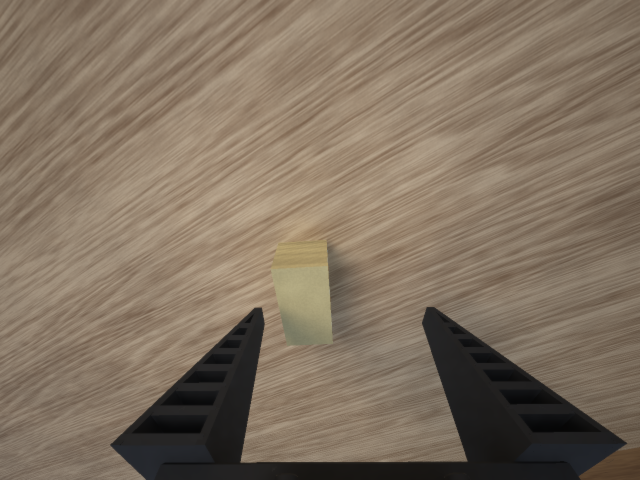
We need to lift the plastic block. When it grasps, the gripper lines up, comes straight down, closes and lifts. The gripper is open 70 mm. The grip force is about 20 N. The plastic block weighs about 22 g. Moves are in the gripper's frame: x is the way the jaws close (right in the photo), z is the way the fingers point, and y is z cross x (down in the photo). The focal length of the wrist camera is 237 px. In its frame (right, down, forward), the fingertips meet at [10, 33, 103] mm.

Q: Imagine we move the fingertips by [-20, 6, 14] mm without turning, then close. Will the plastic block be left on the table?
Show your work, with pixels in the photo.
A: Open fingertips: [231, 301] and [371, 301]
Their height above the table: 12 mm
Way in: clear.
The fingers overlap it by 9 mm from their tips.
Width at the pads: 23 mm
Once gripped, the pads press on it head-on.
Weight: about 22 g
Center of mass: [306, 294], 3 mm horizontally from the middle of where it's gripped
The pads can hold that.
Answer: No
